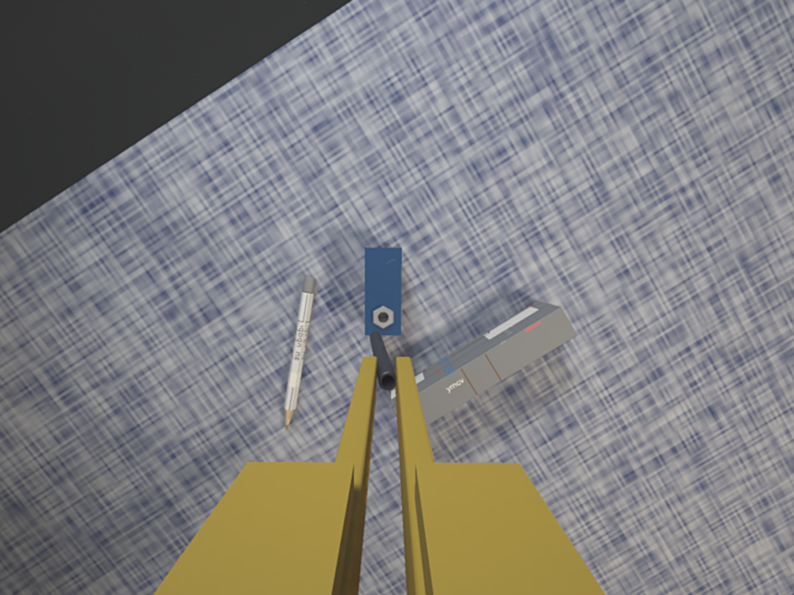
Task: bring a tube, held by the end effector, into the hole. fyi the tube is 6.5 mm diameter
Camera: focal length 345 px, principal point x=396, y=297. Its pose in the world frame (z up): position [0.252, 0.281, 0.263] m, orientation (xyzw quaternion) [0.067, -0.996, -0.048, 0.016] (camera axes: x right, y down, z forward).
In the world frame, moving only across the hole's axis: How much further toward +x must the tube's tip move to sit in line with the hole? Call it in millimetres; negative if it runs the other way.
-3.1
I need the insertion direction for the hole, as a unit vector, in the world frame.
[0.00, 0.00, -1.00]
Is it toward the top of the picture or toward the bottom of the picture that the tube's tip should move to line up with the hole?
Up
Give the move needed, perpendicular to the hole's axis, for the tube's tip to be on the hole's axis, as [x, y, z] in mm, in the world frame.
[-3.1, -5.7, 0.0]
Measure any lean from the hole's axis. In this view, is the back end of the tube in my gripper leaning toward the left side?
No
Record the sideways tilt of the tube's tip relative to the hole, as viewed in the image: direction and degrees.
Left, 6°
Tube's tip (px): x=375, y=336
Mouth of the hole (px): x=383, y=317
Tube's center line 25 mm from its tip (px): x=378, y=347
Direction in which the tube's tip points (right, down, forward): [-0.12, -0.10, 0.99]
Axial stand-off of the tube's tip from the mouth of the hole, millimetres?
Unclear when looking along the axis: roughly 30 to 54 mm. A look from the side would settle it.
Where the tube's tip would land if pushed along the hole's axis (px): x=377, y=325
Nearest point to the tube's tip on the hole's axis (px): x=382, y=327
